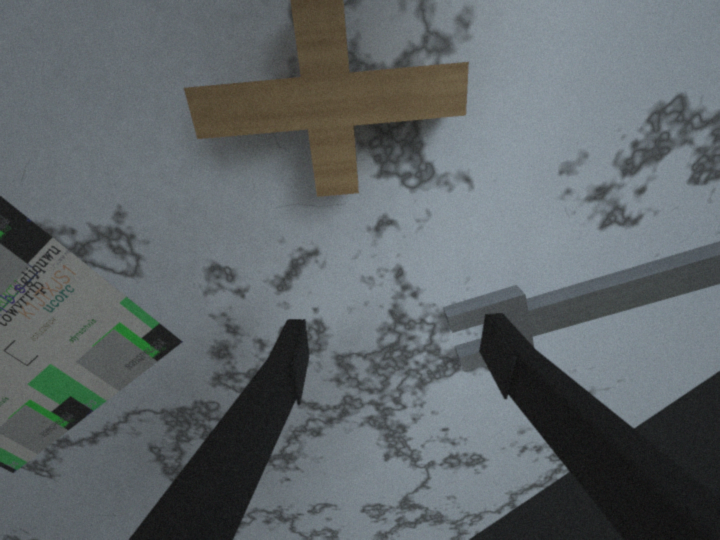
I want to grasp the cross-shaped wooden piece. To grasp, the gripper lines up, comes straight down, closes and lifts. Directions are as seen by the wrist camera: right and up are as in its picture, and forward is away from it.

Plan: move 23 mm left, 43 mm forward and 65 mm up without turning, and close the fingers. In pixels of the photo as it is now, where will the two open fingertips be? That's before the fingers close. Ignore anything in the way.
(275, 191) and (404, 187)

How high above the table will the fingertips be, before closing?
10 mm

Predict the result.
It's held firmly, and lifts cleanly.
